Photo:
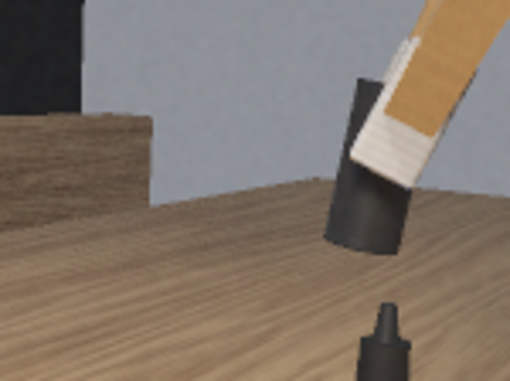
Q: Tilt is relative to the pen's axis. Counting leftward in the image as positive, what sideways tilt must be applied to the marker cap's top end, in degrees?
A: 8°
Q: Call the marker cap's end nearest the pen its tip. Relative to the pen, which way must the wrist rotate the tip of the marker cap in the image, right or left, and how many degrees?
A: Right, 8 degrees
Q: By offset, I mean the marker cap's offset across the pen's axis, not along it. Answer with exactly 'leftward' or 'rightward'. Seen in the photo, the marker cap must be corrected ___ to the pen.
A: rightward
